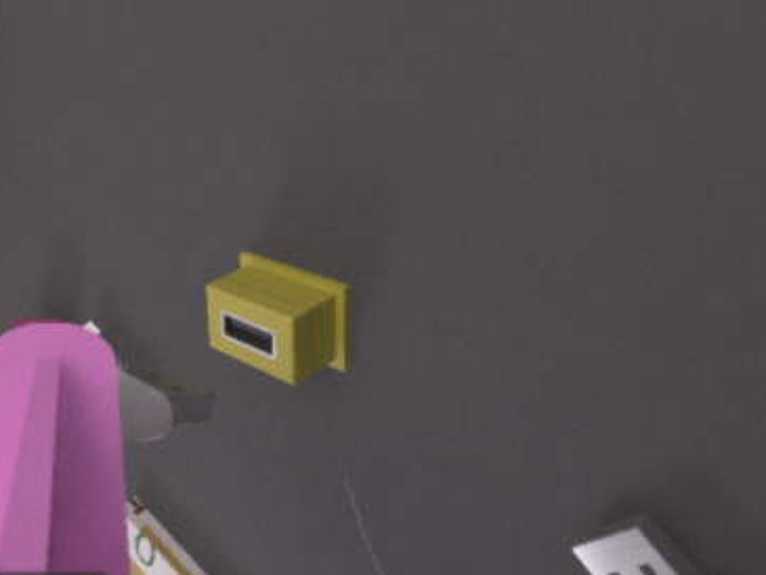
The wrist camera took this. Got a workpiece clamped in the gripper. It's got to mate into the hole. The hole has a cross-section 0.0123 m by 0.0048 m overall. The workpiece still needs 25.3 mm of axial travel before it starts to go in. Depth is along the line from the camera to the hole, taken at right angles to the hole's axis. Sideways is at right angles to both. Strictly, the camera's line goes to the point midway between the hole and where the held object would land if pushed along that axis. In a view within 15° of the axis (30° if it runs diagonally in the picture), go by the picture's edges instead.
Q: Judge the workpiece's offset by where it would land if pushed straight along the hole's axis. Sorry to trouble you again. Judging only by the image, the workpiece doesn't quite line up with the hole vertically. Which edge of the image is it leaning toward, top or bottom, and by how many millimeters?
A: Bottom, 3.3 mm
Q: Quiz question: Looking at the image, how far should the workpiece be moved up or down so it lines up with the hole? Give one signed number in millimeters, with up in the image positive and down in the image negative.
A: +3.3 mm
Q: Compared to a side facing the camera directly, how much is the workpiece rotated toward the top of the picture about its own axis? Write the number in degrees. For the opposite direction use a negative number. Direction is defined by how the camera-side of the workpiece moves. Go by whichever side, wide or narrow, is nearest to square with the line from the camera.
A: -27
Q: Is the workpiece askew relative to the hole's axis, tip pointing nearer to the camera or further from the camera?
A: Further
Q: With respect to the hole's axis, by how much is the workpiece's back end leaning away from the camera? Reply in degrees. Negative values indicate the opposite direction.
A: -14
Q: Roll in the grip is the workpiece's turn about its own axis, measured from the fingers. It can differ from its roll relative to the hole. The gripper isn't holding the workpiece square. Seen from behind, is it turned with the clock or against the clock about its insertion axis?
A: It's turned against the clock.
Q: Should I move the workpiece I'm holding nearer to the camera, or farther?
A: I should move it farther.
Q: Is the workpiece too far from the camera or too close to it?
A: Too close to the camera, by 8.6 mm.
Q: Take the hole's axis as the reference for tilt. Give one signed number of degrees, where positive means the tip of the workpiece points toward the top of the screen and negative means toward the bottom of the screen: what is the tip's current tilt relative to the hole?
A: -14
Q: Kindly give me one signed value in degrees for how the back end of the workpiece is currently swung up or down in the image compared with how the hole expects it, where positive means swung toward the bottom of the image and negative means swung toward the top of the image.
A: -14°
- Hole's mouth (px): (247, 334)
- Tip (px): (186, 392)
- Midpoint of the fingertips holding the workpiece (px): (52, 389)
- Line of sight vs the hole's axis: 49°
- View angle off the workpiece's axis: 42°
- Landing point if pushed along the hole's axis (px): (283, 334)
